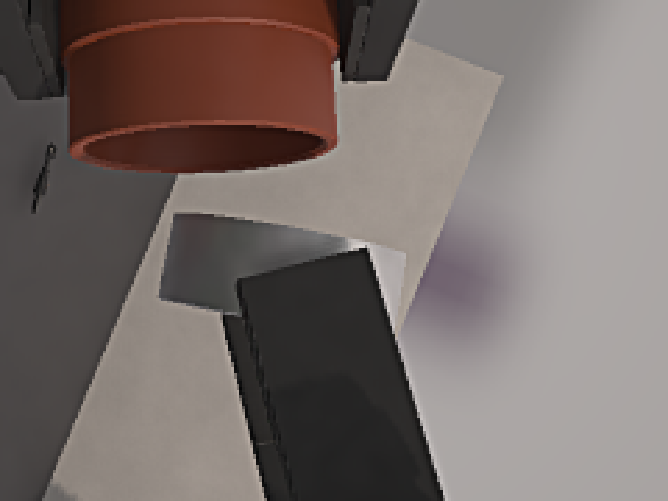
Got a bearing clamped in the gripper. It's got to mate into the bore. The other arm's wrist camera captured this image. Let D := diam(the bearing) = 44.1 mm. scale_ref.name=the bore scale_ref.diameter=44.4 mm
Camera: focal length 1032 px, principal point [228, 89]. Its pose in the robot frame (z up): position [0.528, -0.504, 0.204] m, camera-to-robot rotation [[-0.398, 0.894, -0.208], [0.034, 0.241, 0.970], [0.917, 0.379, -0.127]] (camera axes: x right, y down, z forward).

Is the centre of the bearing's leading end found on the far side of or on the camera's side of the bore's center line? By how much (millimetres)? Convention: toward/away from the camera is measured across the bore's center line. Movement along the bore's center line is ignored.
Can't tell exactly from this view: somewhere between 3.0 mm to the camera's side and 9.0 mm to the far side. I'd look again from closer, or from another side.
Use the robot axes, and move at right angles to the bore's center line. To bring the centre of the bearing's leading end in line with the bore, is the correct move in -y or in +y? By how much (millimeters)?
Hard to tell from this view: somewhere between 15.0 mm -y and 3.0 mm -y. A closer look or another angle would help.
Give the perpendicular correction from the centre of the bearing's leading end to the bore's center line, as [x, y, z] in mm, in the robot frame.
[6.5, -7.2, -13.7]
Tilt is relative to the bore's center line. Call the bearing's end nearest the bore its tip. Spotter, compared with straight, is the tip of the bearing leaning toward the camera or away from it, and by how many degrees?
Toward the camera, 3°
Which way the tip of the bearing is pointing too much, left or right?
It points too much to the right.
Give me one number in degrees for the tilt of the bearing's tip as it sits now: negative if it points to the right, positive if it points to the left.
-12°
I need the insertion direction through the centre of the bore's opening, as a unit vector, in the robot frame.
[-0.90, 0.00, -0.43]
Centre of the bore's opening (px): [203, 151]
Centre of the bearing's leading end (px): [288, 234]
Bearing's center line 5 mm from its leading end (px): [284, 261]
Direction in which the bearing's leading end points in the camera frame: [0.18, -0.97, 0.19]
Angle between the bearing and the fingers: 25°
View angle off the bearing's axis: 86°
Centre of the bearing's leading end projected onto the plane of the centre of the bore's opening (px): [284, 154]
